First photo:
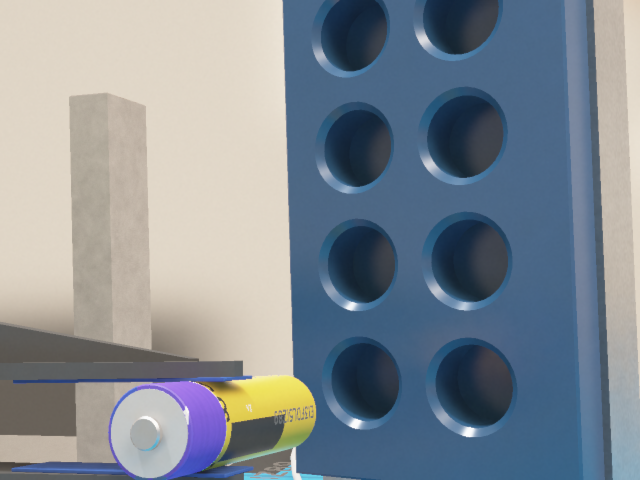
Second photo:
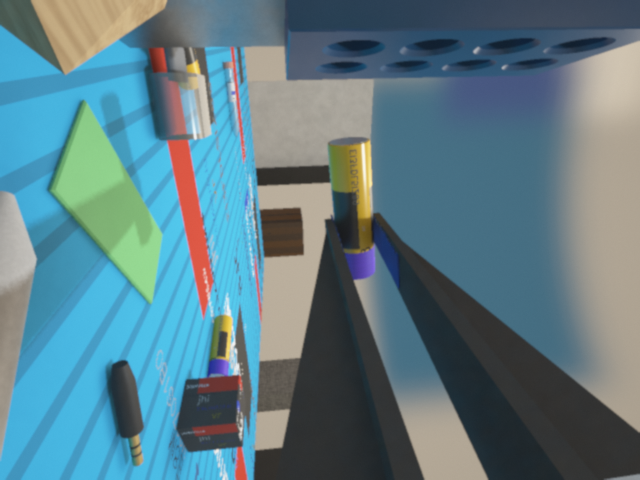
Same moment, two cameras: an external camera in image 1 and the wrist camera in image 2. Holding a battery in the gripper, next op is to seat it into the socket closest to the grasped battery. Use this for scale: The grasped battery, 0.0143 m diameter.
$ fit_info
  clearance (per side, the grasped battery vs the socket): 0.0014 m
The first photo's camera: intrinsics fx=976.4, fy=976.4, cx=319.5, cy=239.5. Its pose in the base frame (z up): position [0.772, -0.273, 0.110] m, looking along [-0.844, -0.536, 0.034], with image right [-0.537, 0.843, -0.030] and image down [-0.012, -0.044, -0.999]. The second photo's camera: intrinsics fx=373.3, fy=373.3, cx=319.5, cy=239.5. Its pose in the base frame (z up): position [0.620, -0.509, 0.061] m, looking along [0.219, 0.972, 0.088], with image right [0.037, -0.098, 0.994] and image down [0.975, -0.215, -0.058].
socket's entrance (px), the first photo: (360, 382)
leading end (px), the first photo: (282, 412)
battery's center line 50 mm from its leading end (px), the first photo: (148, 433)
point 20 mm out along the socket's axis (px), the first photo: (310, 394)
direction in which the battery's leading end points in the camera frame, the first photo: [0.36, 0.10, 0.93]
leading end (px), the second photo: (348, 140)
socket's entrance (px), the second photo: (353, 49)
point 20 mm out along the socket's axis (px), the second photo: (354, 114)
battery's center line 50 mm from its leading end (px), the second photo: (356, 270)
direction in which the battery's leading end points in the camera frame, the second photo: [-0.10, -0.90, -0.42]
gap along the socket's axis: 28.3 mm
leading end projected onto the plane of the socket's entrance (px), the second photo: (346, 48)
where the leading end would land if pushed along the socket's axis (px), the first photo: (356, 394)
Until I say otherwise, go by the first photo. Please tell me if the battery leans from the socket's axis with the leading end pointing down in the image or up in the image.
down
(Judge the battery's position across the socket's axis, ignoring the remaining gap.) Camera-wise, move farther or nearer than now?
Nearer
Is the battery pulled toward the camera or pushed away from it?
pushed
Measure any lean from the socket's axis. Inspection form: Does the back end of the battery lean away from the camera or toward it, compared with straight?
The back end leans 12° toward the camera.
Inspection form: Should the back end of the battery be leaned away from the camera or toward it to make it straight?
The back end should be leaned 12° away from the camera.
